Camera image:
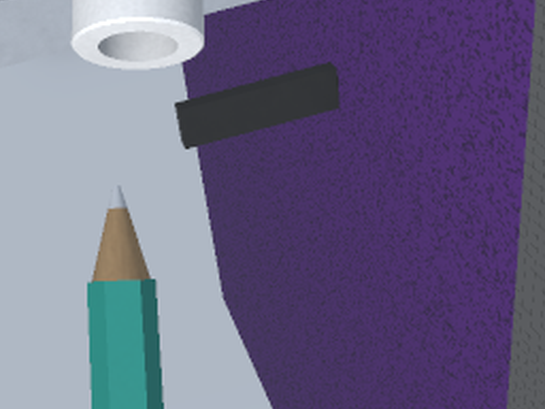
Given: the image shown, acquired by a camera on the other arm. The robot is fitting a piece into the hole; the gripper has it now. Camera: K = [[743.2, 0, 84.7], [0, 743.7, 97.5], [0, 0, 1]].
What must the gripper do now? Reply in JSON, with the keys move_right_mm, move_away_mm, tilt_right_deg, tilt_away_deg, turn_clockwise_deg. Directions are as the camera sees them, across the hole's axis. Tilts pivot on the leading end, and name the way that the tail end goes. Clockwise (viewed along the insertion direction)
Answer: {"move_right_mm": 3.1, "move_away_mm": -2.8, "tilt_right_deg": -3, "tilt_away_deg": -4, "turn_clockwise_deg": 0}
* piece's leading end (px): (116, 185)
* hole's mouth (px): (137, 47)
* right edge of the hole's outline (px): (178, 46)
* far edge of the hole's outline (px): (137, 61)
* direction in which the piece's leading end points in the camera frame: [-0.04, -0.97, 0.25]
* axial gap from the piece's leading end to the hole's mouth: 20 mm
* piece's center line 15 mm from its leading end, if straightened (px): (116, 297)
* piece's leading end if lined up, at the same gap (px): (139, 181)
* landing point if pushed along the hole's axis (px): (116, 54)
